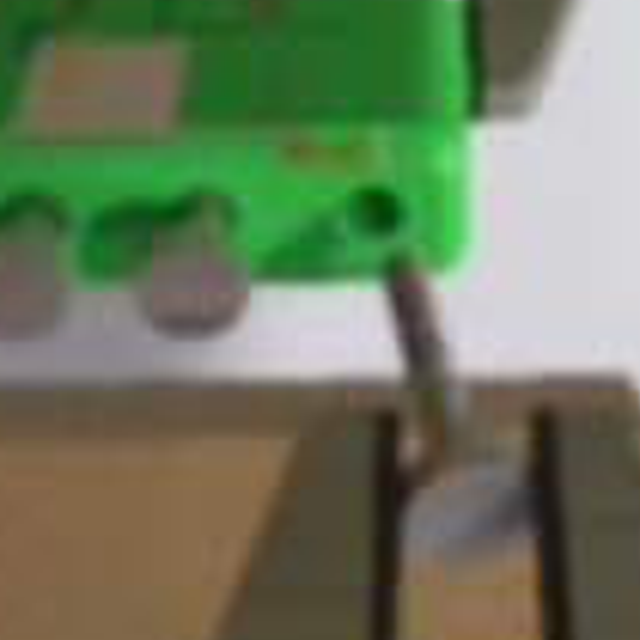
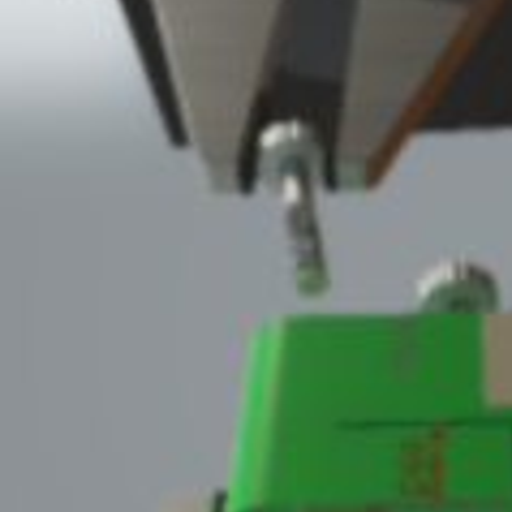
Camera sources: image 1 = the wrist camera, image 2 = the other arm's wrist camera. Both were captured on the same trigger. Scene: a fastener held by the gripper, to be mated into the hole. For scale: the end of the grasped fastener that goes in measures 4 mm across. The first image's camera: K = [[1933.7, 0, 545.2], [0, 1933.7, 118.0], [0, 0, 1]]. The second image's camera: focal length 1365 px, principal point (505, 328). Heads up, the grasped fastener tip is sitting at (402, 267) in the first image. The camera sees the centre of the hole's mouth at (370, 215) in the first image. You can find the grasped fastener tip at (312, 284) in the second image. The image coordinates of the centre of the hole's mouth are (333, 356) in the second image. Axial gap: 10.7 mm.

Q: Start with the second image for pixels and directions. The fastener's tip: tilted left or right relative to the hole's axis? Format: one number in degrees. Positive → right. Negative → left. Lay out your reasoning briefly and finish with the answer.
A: Tip at (312, 284)
20 mm back along its center line: (297, 193)
If it were straight, that would be at (323, 190)
The difference has a component of 25.2 px left
At about 7.82 px/mm, that's 25.2 / 7.82 = 3.2 mm
Its rear end leans asin(3.2 / 20) = 9° that way, so its tip points right
=> 9
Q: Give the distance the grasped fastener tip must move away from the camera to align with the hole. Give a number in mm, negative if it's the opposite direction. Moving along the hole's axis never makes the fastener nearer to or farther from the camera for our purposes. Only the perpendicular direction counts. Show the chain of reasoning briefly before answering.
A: The second image: tip at (312, 284), hole at (333, 356)
The first image: tip at (402, 267), hole at (370, 215)
Let g be the gap along the axis, d the offset away from the second image's camera, and s the offset to the right in the second image
s ≈ -3.2 mm
In the second image it looks 8.3 mm out along the axis: 0.65 g - 0.76 d - 0.01 s = 8.3
In the first image it looks 4.1 mm out along the axis: 0.56 g + 0.81 d + 0.17 s = 4.1
Solving: g = 10.7 mm, d = -1.7 mm
=> 1.7
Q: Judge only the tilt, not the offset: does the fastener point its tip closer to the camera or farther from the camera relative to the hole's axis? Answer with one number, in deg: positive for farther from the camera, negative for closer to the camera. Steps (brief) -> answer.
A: Tip at (312, 284)
20 mm back along its center line: (297, 193)
If it were straight, that would be at (323, 190)
The difference has a component of 4.0 px farther from the camera
At about 6.44 px/mm, that's 4.0 / 6.44 = 0.6 mm
Its rear end leans asin(0.6 / 20) = 2° that way, so its tip points closer to the camera
=> -2
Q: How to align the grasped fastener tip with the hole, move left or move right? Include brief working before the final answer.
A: Tip at (312, 284), hole at (333, 356)
Gap along the axis ≈ 10.7 mm
Pushed straight in, it lands at (306, 343)
Its miss has a component of 28.3 px left
Scale that way ≈ 8.96 px/mm
Offset = 28.3 / 8.96 = 3.2 mm
=> Right
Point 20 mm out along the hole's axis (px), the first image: (365, 359)
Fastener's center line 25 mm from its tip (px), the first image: (458, 471)
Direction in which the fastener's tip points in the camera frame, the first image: [-0.22, -0.51, 0.83]
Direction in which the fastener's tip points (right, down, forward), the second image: [0.20, 0.62, -0.76]
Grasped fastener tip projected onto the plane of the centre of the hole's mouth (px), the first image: (403, 194)
